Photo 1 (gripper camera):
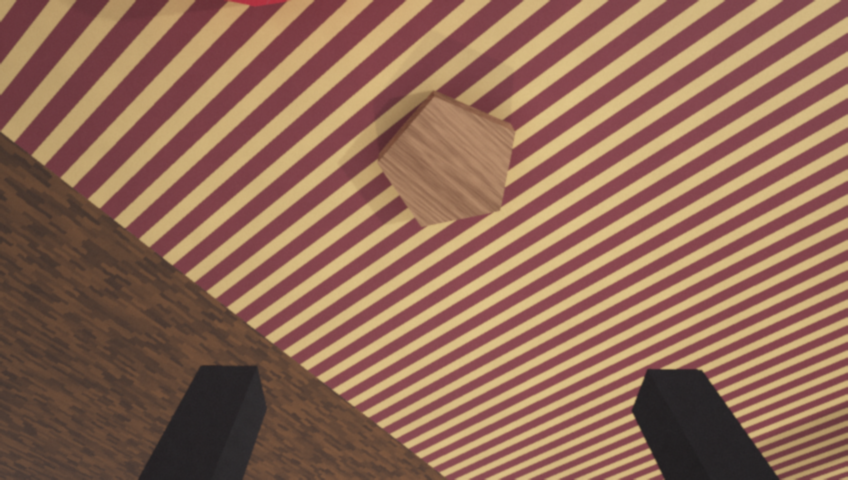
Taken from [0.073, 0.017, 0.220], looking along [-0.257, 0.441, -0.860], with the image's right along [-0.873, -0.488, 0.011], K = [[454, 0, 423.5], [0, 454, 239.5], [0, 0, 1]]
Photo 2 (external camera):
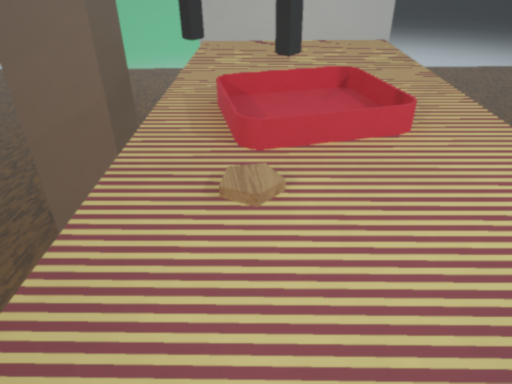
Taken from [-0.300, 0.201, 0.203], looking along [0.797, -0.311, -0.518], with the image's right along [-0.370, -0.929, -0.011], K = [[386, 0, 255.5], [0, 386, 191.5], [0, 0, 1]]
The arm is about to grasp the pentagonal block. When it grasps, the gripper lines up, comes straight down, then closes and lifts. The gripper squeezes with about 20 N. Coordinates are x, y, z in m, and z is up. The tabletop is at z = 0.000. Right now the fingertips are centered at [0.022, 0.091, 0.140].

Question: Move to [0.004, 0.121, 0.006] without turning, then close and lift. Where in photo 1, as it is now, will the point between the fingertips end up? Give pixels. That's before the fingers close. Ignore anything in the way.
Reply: [435, 236]

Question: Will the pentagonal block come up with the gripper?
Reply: No.

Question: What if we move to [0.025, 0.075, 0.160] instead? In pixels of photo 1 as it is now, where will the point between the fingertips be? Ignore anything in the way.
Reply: [485, 407]

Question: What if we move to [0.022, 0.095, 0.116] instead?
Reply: [439, 330]

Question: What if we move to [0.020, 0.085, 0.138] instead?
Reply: [468, 365]

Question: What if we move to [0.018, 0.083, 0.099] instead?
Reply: [466, 274]
